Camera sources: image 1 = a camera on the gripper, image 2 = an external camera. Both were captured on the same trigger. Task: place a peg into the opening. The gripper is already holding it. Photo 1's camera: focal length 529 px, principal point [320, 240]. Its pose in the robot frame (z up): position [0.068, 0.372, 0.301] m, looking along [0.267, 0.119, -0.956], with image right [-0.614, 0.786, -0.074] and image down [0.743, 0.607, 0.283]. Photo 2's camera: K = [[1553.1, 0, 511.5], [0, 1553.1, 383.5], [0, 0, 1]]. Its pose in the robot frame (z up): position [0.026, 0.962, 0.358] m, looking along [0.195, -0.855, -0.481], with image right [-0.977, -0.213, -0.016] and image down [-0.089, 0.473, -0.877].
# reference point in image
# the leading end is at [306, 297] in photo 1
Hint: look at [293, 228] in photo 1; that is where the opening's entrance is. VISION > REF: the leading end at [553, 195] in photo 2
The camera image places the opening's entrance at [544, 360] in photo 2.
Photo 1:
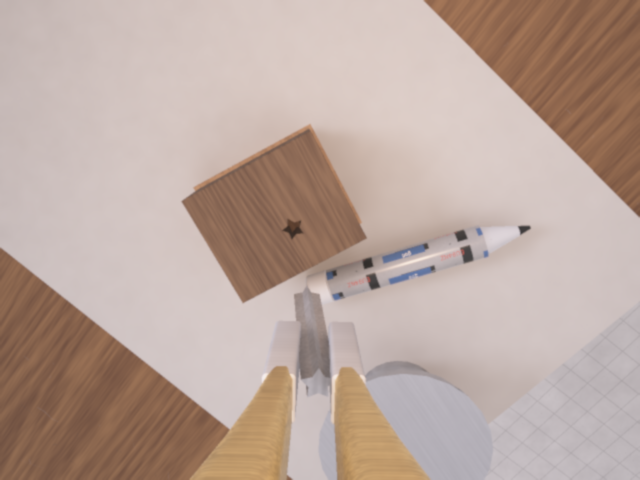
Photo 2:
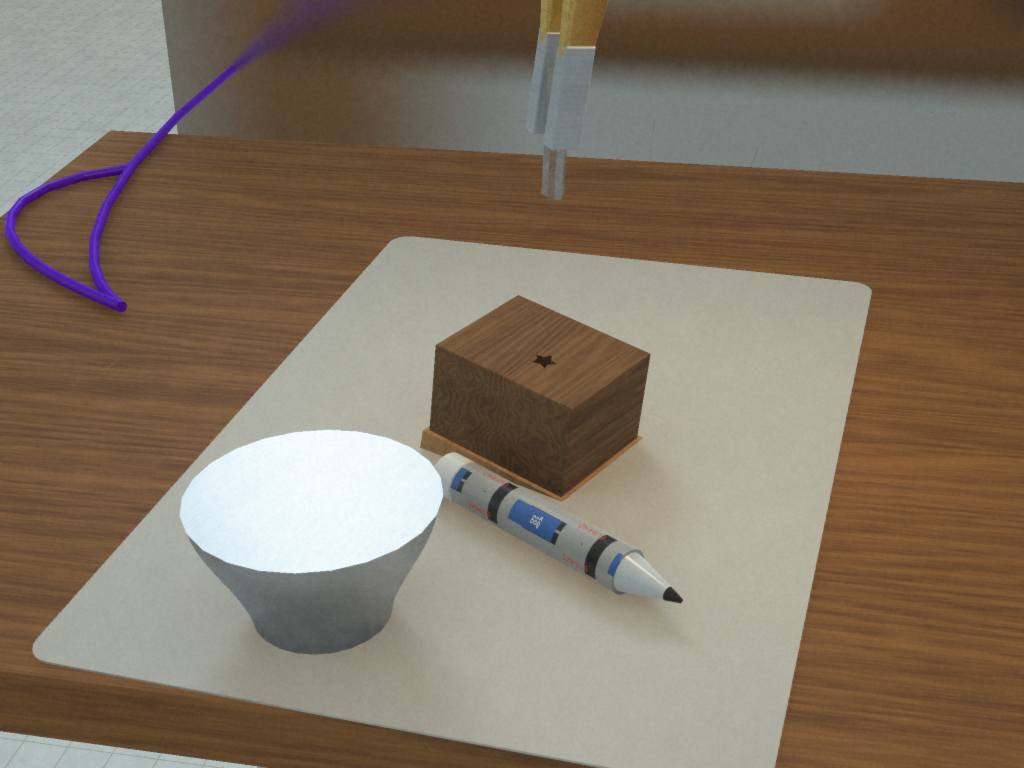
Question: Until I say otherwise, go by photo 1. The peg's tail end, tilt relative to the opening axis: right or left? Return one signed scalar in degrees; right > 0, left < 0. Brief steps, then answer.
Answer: Leading end at [306, 297]
50 mm back along its center line: [317, 376]
If it were straight, that would be at [309, 362]
The difference has a component of 7.4 px right
At about 3.86 px/mm, that's 7.4 / 3.86 = 1.9 mm
Its tail end leans asin(1.9 / 50) = 2° that way, so its leading end points left
Answer: 2
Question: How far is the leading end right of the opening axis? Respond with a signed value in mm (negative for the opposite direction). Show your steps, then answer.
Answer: Leading end at [306, 297], opening at [293, 228]
Gap along the axis ≈ 81.7 mm
Pushed straight in, it lands at [304, 243]
Its miss has a component of 10.7 px right
Scale that way ≈ 2.01 px/mm
Offset = 10.7 / 2.01 = 5.3 mm
Answer: 5.3
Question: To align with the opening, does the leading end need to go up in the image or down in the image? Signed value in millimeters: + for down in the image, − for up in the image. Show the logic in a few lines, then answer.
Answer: Leading end at [306, 297], opening at [293, 228]
Gap along the axis ≈ 81.7 mm
Pushed straight in, it lands at [304, 243]
Its miss has a component of 15.1 px down in the image
Scale that way ≈ 1.96 px/mm
Offset = 15.1 / 1.96 = 7.7 mm
Answer: -7.7
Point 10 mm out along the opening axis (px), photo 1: [293, 232]
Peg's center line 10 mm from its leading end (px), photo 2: [554, 173]
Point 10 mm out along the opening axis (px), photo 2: [546, 340]
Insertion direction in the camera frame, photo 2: [-0.09, 0.83, 0.54]
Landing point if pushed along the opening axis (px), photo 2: [533, 370]
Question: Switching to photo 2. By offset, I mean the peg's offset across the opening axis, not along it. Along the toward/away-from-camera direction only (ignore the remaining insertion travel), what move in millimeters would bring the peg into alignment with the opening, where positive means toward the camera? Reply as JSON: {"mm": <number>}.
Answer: {"mm": -8.5}
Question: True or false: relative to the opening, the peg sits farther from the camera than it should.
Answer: False
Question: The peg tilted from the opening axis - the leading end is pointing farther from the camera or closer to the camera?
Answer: Farther
